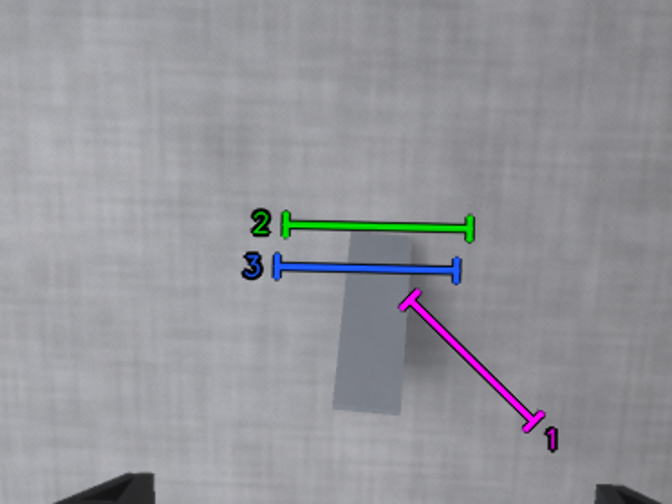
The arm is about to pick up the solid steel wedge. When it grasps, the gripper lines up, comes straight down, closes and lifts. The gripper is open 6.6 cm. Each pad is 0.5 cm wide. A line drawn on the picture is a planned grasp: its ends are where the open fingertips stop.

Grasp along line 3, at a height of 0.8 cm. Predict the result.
It's held firmly, and lifts cleanly.
